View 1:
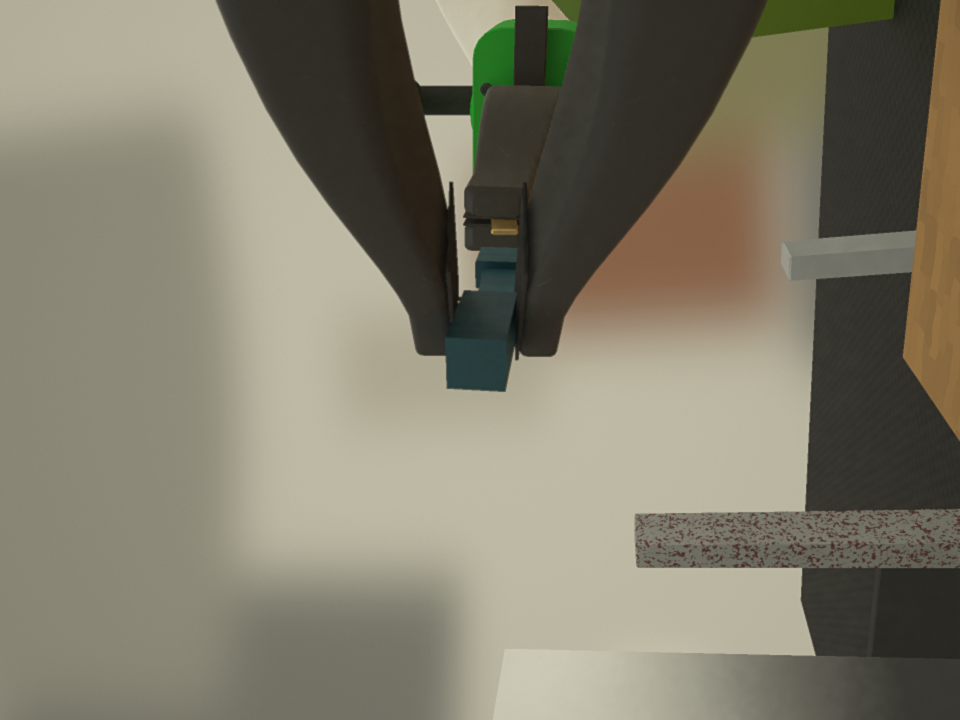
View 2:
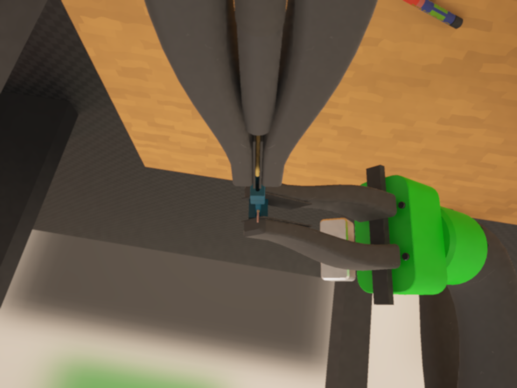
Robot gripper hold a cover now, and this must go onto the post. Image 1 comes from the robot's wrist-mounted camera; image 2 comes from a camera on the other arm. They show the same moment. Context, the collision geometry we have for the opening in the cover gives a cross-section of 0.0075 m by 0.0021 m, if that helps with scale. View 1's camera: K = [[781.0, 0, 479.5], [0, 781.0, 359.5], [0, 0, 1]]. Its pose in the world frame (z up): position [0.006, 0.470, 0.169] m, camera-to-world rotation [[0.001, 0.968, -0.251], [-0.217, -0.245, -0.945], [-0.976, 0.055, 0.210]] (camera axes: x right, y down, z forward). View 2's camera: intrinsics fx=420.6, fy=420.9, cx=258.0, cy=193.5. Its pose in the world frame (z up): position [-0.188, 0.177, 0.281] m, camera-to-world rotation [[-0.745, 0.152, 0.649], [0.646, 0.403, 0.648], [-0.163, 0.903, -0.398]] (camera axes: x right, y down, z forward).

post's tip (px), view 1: (504,232)
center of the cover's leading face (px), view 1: (506,260)
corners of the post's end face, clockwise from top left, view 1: (491,229), (517,229), (517,235), (491,234)
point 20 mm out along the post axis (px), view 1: (505,258)
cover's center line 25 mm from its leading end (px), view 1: (494,300)
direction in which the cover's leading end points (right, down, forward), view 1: [0.13, -0.45, 0.89]
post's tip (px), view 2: (257,168)
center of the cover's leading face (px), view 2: (257,183)
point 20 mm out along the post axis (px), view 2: (257,182)
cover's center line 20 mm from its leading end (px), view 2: (258,199)
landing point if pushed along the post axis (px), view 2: (258,168)
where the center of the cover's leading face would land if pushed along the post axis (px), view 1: (504,231)
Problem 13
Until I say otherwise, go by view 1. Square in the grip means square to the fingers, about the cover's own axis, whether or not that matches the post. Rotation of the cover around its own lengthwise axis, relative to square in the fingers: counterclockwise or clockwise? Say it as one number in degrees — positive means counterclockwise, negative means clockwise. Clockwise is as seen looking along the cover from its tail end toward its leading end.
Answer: 1
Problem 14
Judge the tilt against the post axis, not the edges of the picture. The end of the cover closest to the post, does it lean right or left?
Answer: It leans right.
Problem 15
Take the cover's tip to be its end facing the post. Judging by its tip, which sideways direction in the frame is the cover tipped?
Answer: Right
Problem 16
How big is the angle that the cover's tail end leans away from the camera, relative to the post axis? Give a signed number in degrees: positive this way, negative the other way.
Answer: -1
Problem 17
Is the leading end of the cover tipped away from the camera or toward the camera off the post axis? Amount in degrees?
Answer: 1° away
